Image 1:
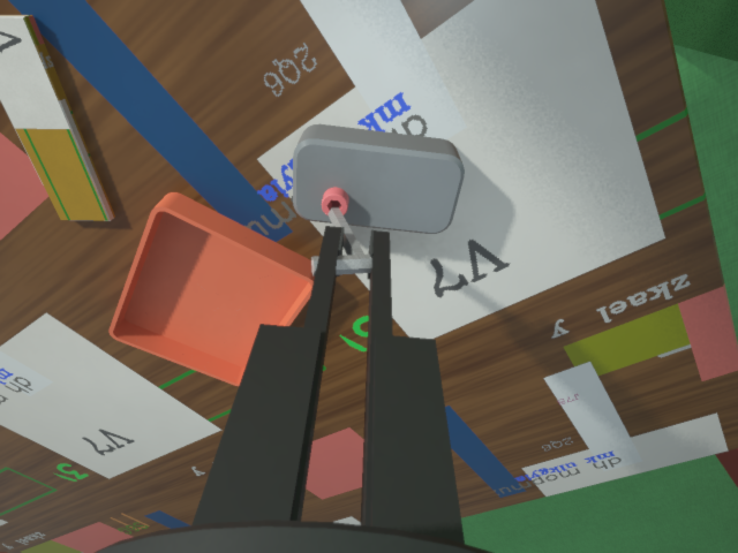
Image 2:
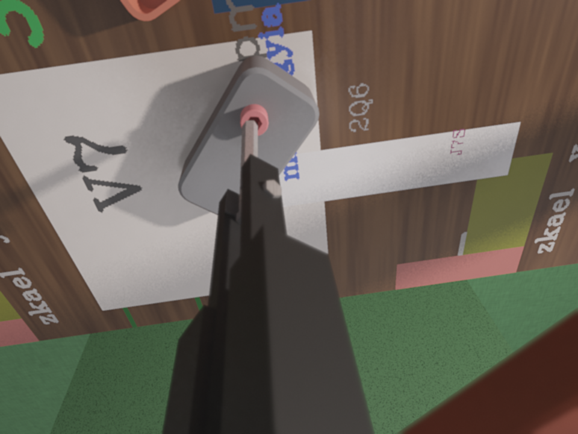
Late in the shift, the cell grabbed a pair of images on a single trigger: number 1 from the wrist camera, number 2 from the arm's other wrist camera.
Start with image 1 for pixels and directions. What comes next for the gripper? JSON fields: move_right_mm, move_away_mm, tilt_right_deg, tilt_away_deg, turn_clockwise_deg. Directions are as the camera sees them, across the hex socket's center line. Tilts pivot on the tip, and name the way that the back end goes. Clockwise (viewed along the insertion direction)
{"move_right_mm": -0.8, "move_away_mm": -1.8, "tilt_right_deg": -15, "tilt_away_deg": 10, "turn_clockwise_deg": 1}
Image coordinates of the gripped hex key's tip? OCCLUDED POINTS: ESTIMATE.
(334, 213)
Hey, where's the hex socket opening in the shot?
(334, 206)
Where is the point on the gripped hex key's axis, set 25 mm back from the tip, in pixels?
(346, 236)
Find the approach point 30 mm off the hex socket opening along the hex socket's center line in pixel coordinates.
(327, 240)
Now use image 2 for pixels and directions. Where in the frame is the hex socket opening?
(254, 123)
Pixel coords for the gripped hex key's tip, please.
(249, 125)
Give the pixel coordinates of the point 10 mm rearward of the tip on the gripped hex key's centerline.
(249, 140)
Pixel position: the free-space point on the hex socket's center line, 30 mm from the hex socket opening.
(255, 153)
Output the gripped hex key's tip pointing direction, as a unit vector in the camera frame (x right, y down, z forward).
[-0.05, -0.79, 0.61]
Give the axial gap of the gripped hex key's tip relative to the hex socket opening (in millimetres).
3.5
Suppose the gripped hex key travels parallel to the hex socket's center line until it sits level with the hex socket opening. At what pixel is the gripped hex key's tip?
(249, 122)
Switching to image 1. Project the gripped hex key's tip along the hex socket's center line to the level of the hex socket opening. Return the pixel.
(335, 210)
